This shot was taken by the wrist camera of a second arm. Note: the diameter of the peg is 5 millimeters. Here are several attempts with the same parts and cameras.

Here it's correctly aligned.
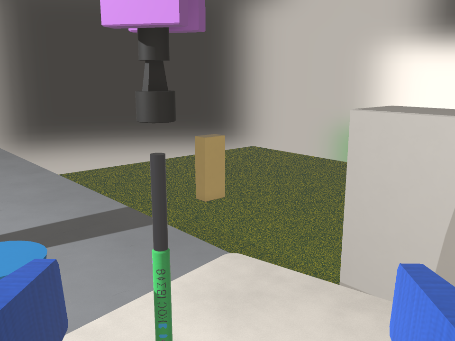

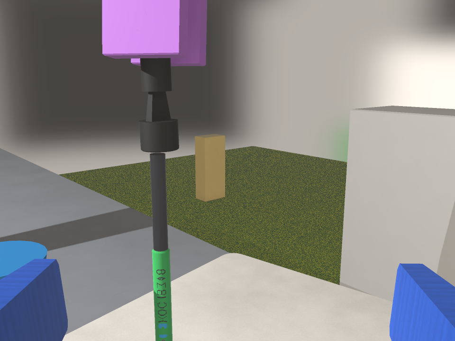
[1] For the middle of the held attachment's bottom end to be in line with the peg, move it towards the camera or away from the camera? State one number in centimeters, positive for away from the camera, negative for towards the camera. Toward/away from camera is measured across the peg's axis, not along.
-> -0.20
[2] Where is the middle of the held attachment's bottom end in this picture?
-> (160, 149)
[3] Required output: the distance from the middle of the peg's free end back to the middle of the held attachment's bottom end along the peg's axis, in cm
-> 0.12 cm

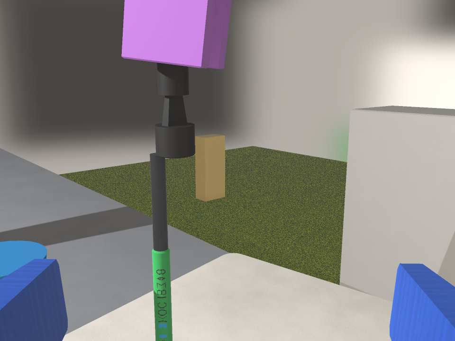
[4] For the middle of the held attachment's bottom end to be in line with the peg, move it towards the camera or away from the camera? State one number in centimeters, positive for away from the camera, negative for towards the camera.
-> 0.33
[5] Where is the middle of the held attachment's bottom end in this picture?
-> (175, 154)
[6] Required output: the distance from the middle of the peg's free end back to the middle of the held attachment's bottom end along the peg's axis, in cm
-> 0.03 cm

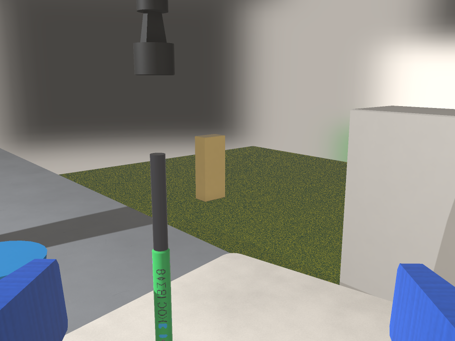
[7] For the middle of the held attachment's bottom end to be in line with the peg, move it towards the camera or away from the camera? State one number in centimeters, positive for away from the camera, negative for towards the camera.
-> 0.00
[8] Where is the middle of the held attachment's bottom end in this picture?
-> (154, 75)
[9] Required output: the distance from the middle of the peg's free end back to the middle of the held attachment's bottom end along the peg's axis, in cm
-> 2.52 cm

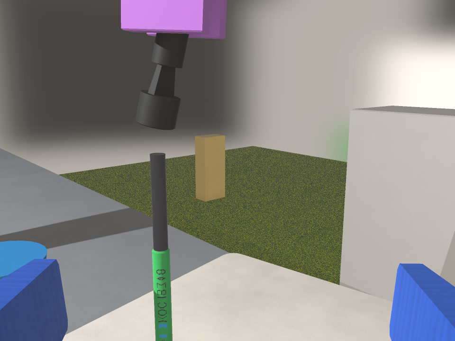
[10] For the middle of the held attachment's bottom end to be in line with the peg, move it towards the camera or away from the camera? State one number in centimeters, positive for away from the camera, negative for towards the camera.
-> 0.24
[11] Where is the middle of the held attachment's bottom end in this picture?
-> (155, 124)
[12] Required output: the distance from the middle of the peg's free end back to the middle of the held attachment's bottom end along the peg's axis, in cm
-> 0.99 cm

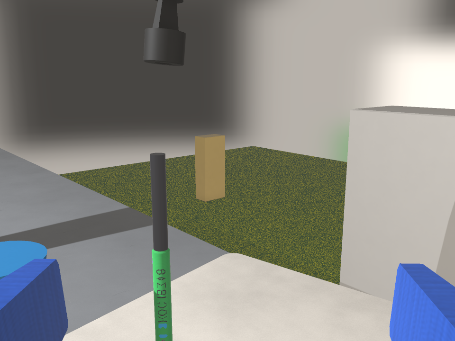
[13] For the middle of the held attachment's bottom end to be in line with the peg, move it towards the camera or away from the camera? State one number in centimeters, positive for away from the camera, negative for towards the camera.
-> 0.12
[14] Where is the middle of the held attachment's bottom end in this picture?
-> (163, 63)
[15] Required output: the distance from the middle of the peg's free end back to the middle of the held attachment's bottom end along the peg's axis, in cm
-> 2.87 cm

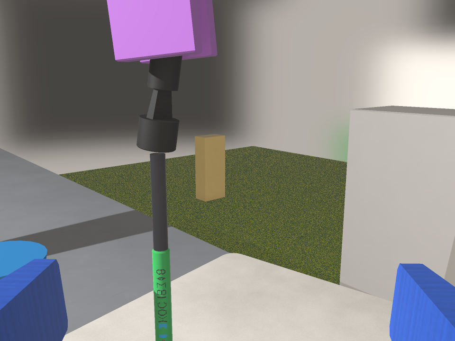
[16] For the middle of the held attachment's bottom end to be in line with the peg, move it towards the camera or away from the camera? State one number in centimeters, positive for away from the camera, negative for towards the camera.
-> 0.23
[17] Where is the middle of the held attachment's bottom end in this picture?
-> (156, 147)
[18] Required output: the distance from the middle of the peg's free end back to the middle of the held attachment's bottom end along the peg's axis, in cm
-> 0.25 cm
